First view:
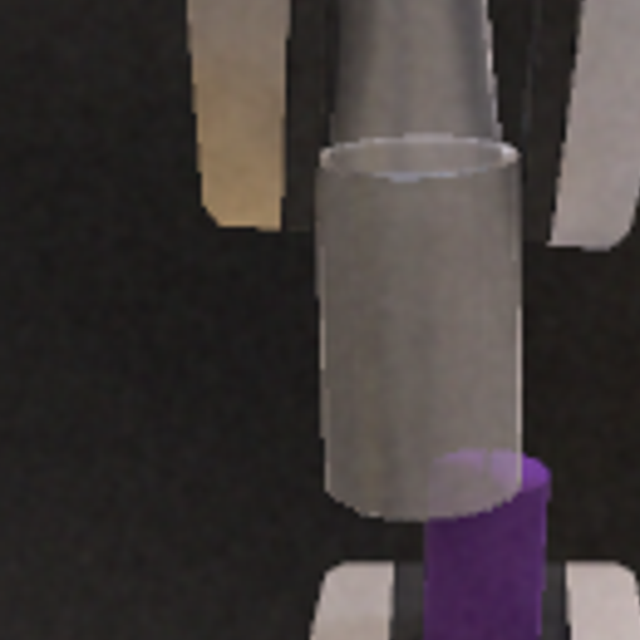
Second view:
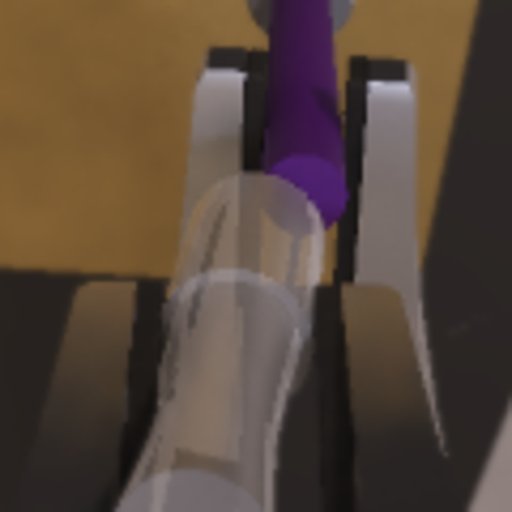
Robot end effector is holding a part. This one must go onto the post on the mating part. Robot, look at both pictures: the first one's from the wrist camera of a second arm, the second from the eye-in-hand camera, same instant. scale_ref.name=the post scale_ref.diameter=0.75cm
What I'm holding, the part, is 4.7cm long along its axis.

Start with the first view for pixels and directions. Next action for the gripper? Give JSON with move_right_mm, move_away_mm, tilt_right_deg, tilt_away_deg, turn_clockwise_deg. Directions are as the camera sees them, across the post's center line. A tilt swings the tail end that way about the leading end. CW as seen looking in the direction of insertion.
{"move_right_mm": 3.9, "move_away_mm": 3.8, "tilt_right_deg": 4, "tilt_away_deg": 0, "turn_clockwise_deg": 0}
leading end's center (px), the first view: (424, 483)
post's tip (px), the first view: (489, 471)
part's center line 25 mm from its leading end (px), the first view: (414, 75)
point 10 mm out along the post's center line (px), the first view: (496, 316)
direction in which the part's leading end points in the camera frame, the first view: [0.02, 0.98, 0.19]
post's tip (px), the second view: (304, 195)
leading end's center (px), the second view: (256, 236)
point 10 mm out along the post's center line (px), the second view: (305, 241)
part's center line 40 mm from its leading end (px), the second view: (204, 485)
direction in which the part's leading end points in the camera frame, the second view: [0.11, -0.18, 0.98]
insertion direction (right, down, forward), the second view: [0.05, -0.18, 0.98]
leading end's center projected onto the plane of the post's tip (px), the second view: (256, 233)
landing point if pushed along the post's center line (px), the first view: (424, 491)
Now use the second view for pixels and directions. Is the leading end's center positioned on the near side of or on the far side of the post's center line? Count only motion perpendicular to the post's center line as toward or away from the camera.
far side
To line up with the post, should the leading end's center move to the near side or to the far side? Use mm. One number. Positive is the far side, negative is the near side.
-3.7
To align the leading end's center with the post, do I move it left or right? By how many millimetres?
right, 4.1 mm
